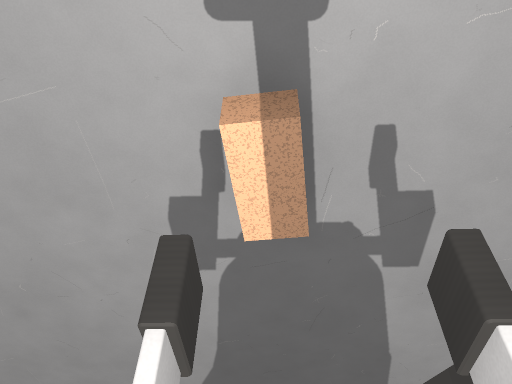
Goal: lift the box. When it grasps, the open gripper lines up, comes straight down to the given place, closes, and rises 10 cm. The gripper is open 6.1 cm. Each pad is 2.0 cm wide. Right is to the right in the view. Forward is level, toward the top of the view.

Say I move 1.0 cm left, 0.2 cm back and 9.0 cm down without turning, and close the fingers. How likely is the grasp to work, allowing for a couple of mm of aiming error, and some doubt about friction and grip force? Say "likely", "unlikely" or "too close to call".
likely

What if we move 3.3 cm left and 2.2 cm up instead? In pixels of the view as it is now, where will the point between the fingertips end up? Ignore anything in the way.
[175, 336]

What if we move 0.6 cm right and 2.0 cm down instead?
[330, 208]
